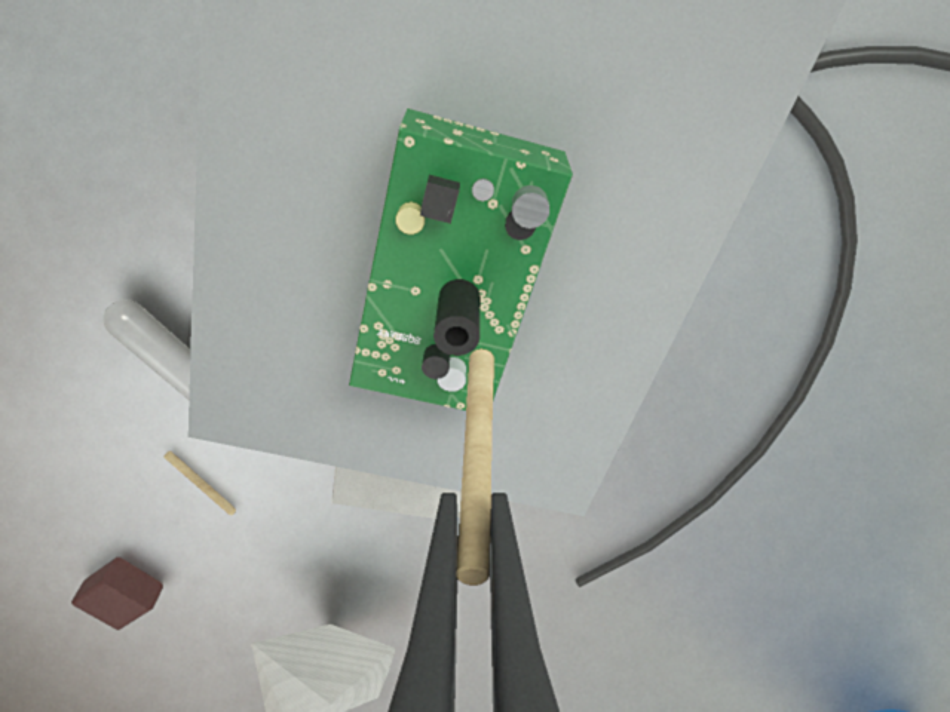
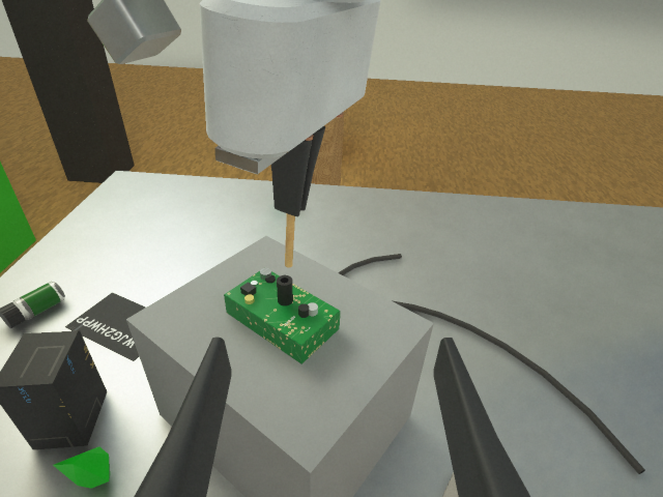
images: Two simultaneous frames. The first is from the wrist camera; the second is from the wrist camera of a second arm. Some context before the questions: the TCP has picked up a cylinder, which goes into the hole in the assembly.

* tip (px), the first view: (481, 358)
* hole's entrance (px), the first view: (456, 336)
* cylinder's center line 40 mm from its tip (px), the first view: (474, 525)
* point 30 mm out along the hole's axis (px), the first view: (450, 431)
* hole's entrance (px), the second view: (284, 280)
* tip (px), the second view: (288, 265)
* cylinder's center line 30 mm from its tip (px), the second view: (290, 224)
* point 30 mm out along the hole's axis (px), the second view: (282, 238)
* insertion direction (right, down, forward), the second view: [-0.04, 0.80, 0.59]
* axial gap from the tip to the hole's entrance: 8 mm
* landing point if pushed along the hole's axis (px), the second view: (288, 275)
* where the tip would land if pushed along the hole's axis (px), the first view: (481, 337)
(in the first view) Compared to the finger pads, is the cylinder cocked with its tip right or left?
right
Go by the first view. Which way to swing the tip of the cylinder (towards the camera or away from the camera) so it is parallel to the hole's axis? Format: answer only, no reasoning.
away
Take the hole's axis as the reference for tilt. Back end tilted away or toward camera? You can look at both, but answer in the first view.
away
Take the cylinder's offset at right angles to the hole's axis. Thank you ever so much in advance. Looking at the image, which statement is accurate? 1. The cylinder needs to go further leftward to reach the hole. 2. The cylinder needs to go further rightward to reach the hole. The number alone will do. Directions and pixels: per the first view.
1
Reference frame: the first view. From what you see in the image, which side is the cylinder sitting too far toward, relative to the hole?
The right
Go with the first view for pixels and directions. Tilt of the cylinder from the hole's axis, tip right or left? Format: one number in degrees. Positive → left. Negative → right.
-1
